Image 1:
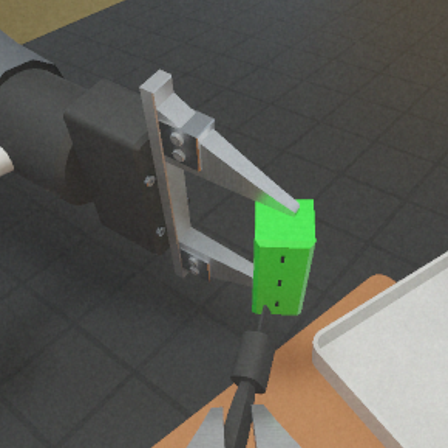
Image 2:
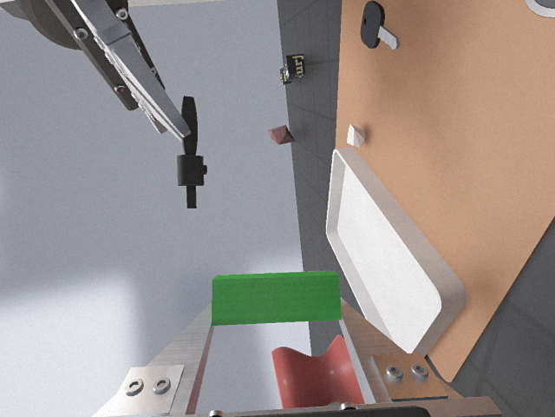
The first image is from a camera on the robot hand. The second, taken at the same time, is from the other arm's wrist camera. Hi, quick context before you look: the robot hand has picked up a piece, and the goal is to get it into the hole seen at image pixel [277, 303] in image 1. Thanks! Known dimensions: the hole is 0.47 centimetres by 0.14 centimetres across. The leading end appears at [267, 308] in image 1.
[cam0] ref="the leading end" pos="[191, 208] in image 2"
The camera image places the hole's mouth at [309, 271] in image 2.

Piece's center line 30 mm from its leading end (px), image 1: [241, 409]
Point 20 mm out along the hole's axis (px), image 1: [277, 350]
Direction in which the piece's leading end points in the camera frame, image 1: [0.25, -0.78, 0.57]
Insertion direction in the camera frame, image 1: [0.03, -0.81, 0.58]
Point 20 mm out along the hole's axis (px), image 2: [306, 228]
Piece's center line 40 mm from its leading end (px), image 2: [189, 119]
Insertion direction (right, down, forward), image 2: [0.03, 0.98, -0.20]
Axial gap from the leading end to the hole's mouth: 30 mm
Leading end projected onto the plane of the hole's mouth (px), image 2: [189, 276]
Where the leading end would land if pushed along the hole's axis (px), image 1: [268, 225]
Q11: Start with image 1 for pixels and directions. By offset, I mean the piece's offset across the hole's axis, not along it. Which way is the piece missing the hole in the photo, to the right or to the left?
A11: It's missing it to the left.
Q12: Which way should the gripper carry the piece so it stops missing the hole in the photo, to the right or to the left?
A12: It should carry it to the right.
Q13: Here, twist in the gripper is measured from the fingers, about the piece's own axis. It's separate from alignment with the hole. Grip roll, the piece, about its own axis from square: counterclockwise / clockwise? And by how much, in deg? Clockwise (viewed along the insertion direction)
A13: Can't tell exactly from this view: probably between 12 degrees counterclockwise and 48 degrees counterclockwise. I'd look again from closer, or from another side.
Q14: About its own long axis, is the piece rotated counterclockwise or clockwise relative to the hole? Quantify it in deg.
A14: Hard to tell from this view: somewhere between 7 degrees counterclockwise and 43 degrees counterclockwise. A closer look or another angle would help.
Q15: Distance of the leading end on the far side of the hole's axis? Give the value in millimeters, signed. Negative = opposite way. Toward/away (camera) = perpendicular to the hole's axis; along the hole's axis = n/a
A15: -53
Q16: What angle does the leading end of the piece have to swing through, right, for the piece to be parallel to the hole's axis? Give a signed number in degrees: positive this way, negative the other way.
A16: -12
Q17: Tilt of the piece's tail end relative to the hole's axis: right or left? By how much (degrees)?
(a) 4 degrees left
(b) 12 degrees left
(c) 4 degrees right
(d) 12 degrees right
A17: b
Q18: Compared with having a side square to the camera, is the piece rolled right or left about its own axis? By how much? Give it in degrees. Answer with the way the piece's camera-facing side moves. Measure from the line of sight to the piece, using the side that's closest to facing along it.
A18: Can't tell exactly from this view: probably between 63 degrees left and 12 degrees left. I'd look again from closer, or from another side.
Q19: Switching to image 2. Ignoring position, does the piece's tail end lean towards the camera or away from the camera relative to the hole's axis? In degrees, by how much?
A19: Towards, 12 degrees
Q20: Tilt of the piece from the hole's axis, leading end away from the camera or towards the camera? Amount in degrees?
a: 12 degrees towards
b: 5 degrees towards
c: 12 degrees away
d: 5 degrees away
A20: c
